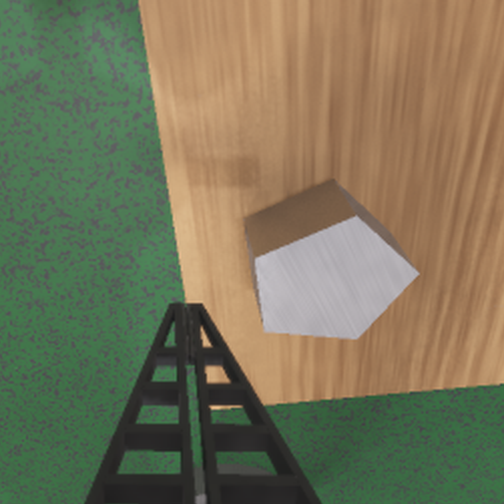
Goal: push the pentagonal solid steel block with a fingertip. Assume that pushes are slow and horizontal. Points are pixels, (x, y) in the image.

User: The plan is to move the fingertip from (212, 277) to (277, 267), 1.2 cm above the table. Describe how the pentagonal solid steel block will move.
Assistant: It slides along with almost no turn.

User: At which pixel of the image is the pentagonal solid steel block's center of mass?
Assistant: (319, 264)

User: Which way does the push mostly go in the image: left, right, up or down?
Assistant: right
